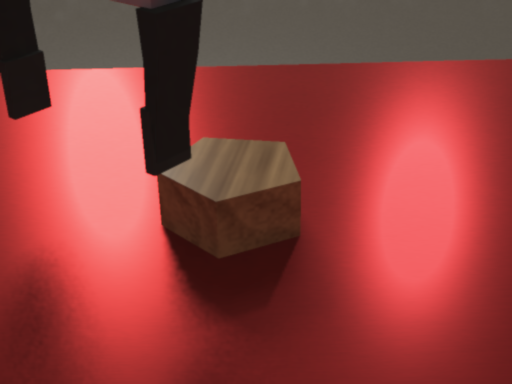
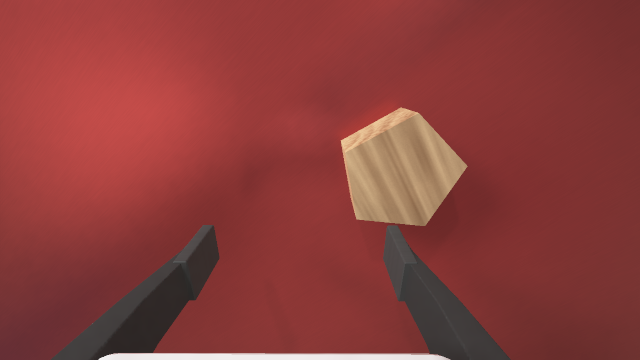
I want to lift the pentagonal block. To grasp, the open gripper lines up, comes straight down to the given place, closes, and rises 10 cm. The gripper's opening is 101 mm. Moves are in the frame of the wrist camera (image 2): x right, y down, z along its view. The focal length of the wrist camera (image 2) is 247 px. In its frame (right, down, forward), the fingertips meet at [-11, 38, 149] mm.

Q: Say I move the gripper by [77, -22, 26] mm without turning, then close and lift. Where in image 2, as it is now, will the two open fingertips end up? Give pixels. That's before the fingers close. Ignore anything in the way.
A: [341, 202] and [484, 202]

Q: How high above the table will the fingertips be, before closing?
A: 11 mm

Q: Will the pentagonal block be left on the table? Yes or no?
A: No
